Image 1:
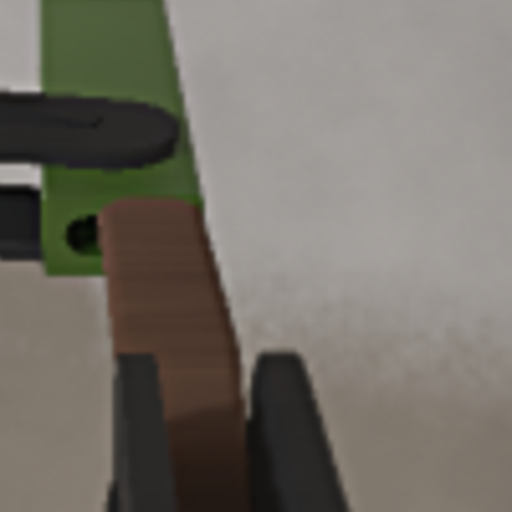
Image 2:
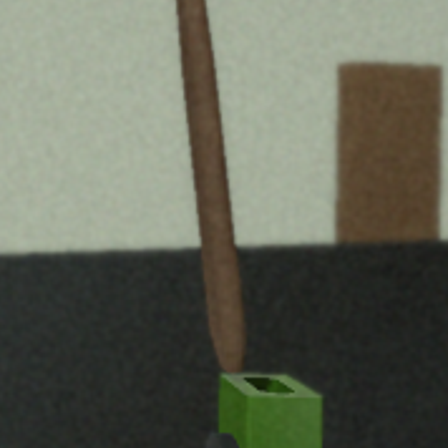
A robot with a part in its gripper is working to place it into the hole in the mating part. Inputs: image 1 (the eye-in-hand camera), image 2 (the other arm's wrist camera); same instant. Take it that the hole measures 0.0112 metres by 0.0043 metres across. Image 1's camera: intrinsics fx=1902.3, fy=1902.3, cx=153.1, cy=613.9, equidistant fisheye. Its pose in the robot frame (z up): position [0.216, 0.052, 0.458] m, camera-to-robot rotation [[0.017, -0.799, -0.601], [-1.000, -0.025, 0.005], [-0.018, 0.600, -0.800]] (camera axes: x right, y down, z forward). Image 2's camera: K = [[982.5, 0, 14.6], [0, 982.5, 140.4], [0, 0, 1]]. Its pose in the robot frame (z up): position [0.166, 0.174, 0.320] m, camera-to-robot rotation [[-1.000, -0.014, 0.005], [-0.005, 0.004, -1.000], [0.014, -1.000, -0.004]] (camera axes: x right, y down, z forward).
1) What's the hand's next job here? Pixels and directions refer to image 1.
Swing the part's rear end 7 deg further from the camera, pivoting on its leading end. Move the part 2.8 mm to the left and 3.6 mm further from the camera. Then slide it straight in.
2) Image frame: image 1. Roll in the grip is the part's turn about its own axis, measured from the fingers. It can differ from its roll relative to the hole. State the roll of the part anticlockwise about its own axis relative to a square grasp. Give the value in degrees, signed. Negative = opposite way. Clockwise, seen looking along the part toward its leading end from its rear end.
0
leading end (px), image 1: [148, 205]
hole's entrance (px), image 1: [122, 235]
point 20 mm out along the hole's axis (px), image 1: [132, 335]
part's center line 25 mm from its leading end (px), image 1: [166, 299]
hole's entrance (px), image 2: [268, 384]
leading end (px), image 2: [231, 369]
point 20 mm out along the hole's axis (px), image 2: [269, 217]
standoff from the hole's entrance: 1.4 mm
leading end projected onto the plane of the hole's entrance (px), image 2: [231, 380]
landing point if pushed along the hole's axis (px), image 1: [147, 199]
